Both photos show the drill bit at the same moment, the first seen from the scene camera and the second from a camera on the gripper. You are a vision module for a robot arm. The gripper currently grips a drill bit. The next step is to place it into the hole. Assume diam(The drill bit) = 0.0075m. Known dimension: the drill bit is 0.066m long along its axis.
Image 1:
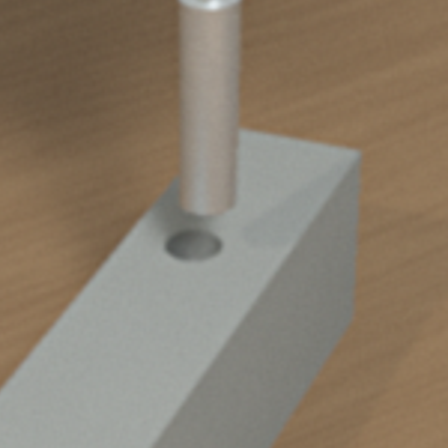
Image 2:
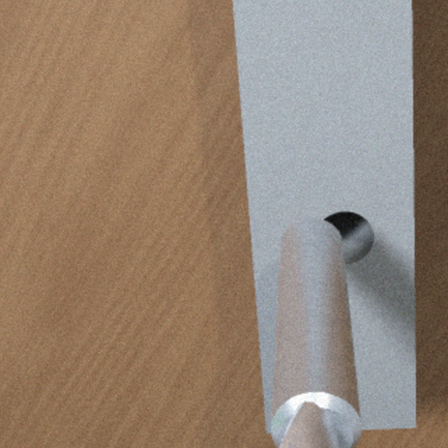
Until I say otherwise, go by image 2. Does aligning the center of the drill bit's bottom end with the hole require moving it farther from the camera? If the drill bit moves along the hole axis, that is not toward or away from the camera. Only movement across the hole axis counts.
yes

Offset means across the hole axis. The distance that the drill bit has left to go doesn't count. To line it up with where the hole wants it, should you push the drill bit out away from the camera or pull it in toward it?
Push out

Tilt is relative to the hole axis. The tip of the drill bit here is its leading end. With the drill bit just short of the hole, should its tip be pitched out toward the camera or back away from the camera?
Back away from the camera

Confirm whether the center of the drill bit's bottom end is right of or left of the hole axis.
left

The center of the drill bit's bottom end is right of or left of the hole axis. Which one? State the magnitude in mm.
left, 4.2 mm

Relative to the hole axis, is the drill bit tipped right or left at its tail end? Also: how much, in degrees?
0°
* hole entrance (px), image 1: x=193, y=245
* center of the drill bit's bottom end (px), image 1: x=207, y=205
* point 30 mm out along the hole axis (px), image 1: x=191, y=43
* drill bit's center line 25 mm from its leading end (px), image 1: x=209, y=25
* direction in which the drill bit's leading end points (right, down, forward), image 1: [0.05, 0.78, 0.62]
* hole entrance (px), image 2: x=344, y=237
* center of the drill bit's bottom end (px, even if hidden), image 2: x=311, y=242
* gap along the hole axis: 10.2 mm
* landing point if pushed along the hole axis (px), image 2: x=310, y=204
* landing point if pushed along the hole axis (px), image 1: x=208, y=272
